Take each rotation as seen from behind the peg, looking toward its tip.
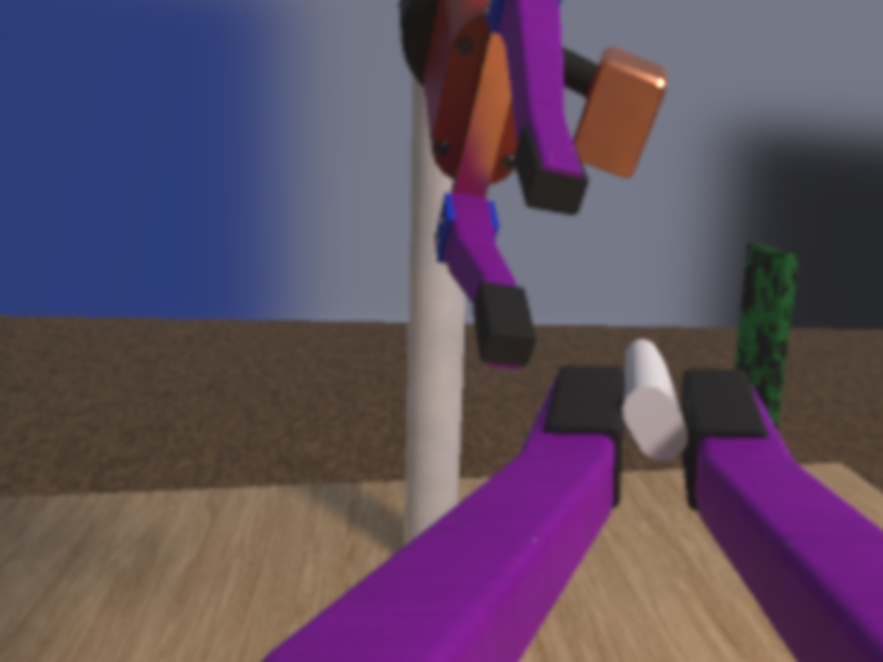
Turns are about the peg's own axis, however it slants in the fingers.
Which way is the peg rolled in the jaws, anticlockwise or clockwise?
anticlockwise
